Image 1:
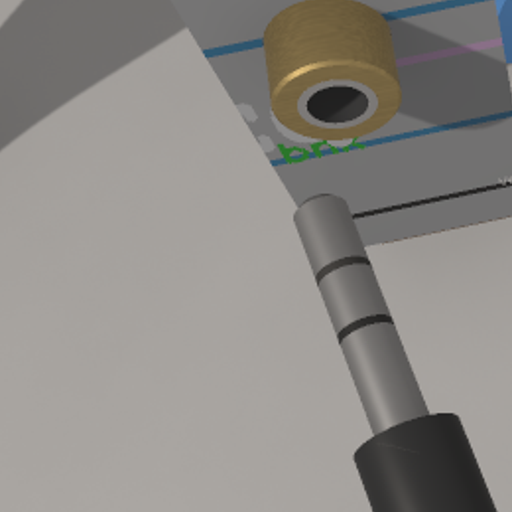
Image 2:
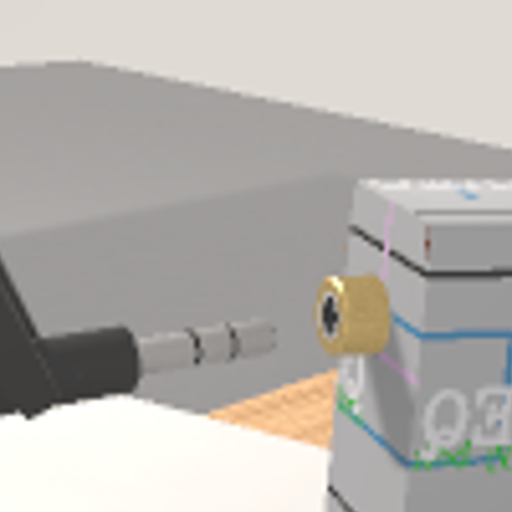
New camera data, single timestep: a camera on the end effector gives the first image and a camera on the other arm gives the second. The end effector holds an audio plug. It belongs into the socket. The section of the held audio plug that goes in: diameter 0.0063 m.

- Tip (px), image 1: (317, 205)
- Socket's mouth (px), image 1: (337, 104)
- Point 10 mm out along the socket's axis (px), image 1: (349, 180)
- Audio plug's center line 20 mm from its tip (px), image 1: (375, 356)
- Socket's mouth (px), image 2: (329, 316)
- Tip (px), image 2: (271, 335)
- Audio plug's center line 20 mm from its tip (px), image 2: (175, 351)
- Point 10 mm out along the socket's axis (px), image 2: (278, 317)
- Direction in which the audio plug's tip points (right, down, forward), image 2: [0.84, -0.08, 0.53]
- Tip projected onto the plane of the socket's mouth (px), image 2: (317, 333)
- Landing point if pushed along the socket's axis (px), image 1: (308, 137)
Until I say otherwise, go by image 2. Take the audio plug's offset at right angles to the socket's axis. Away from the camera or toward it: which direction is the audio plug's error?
Away from the camera.
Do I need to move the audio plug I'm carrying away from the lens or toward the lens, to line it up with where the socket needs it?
I need to move it toward the lens.
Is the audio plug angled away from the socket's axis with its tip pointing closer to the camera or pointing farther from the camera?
Farther
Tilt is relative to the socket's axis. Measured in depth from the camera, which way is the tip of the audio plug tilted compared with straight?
Away from the camera
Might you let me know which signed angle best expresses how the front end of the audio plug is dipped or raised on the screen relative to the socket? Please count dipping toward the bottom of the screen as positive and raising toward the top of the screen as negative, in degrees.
-6°
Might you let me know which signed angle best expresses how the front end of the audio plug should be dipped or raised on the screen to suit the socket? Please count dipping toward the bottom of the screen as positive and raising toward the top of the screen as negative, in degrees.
+6°
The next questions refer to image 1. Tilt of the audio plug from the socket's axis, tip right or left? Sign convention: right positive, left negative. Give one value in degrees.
-11
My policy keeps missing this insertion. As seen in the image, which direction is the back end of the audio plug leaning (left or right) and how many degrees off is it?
Right, 11 degrees
